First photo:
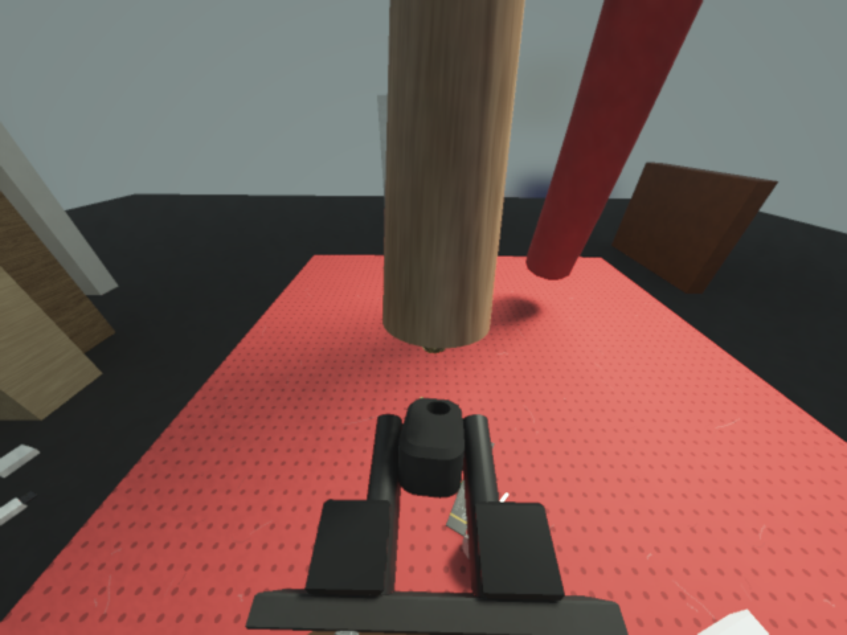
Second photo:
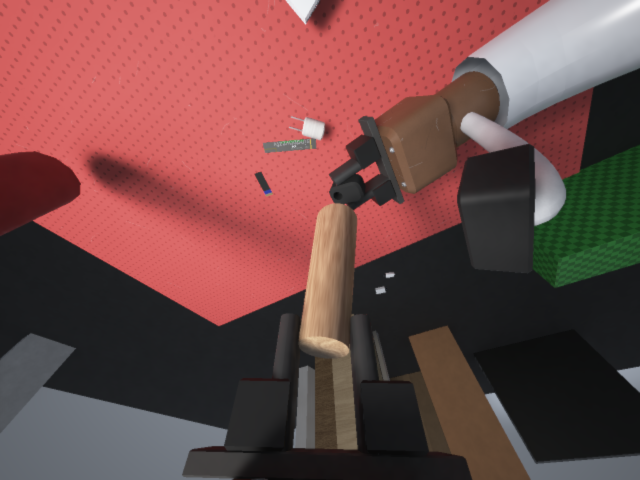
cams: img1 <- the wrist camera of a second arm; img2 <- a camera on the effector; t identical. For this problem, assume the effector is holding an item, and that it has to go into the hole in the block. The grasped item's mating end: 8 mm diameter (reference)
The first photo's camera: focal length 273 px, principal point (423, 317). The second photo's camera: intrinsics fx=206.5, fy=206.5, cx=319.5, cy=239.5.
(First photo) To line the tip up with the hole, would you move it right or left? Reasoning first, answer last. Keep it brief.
Tip at (433, 347), hole at (438, 407)
Gap along the axis ≈ 25.4 mm
Pushed straight in, it lands at (430, 415)
Its miss has a component of 7.3 px left
Scale that way ≈ 2.81 px/mm
Offset = 7.3 / 2.81 = 2.6 mm
Final answer: Right
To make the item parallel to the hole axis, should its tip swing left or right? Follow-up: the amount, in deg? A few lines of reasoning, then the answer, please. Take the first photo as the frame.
Tip at (433, 347)
50 mm back along its center line: (445, 172)
If it were straight, that would be at (441, 178)
The difference has a component of 3.5 px right
At about 3.86 px/mm, that's 3.5 / 3.86 = 0.9 mm
Its back end leans asin(0.9 / 50) = 1° that way, so its tip points left
Final answer: Right, 1°
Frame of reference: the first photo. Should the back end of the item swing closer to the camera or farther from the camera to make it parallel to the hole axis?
Farther
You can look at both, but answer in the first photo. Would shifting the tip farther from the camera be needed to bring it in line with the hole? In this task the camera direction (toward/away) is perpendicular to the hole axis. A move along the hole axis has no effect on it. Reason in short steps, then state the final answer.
The first photo: tip at (433, 347), hole at (438, 407)
The second photo: tip at (337, 214), hole at (337, 196)
Let g be the gap along the axis, d the offset away from the first photo's camera, and s the offset to the right in the first photo
s ≈ -2.6 mm
In the first photo it looks 18.4 mm out along the axis: 0.84 g + 0.54 d + 0.01 s = 18.4
In the second photo it looks 5.6 mm across the axis (right is positive): -0.72 d - 0.69 s = 5.6
Solving: g = 25.3 mm, d = -5.3 mm
Final answer: Yes
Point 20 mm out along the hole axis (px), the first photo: (441, 356)
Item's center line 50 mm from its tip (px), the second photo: (333, 256)
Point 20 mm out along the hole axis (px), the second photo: (332, 209)
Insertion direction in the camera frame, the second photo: [0.29, -0.71, 0.65]
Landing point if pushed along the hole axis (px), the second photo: (344, 196)
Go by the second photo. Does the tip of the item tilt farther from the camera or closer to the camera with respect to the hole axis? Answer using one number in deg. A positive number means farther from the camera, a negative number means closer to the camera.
8
